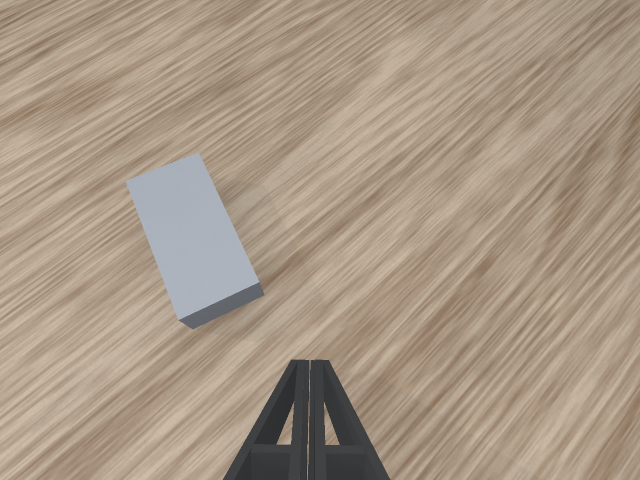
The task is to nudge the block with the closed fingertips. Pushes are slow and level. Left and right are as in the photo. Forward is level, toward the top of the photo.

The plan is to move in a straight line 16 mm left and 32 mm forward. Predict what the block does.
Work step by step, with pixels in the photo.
The push goes from (309, 375) to (255, 257).
In the photo, it goes mostly up.
The center of mass is at (195, 238).
The push's line passes right of the center of mass.
Pushing up, right of the center of mass, turns it counterclockwise.
Answer: It slides, and turns counterclockwise by about 15° (seen from above).
